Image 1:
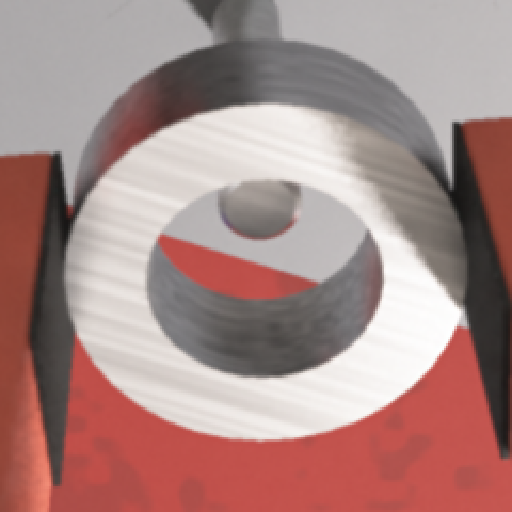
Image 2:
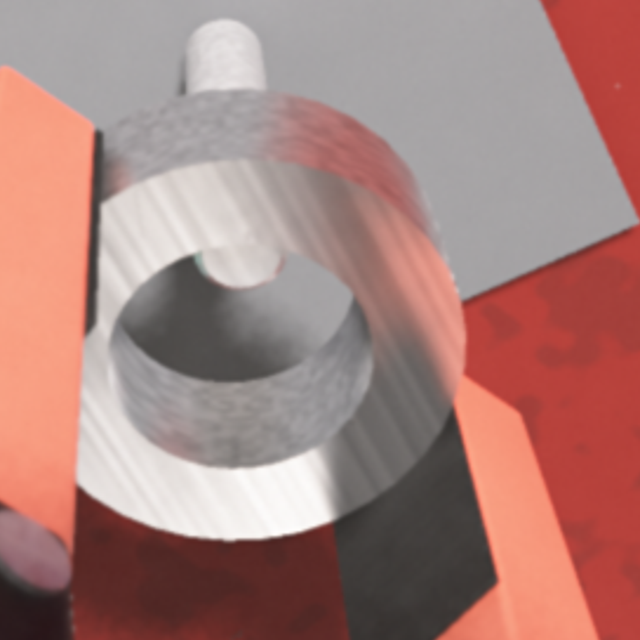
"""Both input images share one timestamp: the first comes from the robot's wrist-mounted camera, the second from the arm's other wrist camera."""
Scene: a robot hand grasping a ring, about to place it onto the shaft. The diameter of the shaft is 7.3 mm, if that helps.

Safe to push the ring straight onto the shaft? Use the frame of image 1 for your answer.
Yes. It's lined up and straight, so guide it straight on.
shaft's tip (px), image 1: (260, 208)
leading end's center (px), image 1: (260, 207)
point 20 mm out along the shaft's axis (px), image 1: (269, 341)
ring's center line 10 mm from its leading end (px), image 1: (264, 271)
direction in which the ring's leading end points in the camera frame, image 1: [0.03, -0.53, 0.85]
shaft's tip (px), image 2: (241, 253)
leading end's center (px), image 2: (231, 278)
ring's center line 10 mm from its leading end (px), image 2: (238, 348)
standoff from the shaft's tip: 0.002 m
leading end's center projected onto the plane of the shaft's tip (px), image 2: (230, 265)
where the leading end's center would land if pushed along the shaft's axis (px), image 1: (259, 194)
